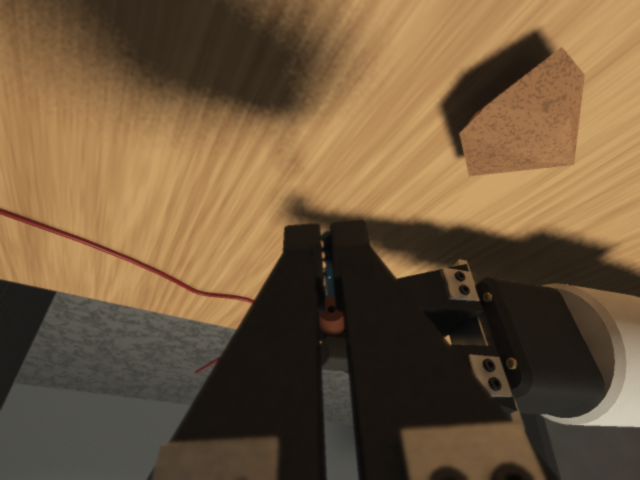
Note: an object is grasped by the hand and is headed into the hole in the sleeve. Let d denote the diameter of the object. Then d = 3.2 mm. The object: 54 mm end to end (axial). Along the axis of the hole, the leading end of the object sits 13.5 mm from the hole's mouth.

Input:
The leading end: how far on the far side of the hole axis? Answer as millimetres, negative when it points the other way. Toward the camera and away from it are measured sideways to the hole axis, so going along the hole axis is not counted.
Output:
-0.1
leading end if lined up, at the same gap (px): [330, 293]
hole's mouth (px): [331, 309]
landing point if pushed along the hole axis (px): [331, 309]
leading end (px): [330, 293]
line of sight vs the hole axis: 27 degrees
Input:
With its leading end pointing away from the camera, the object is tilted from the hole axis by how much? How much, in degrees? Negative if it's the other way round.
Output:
+13
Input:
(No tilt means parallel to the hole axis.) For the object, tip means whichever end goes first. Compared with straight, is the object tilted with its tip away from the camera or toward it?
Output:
It's tilted with its tip away from the camera.
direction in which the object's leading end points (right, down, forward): [0.05, 0.41, 0.91]
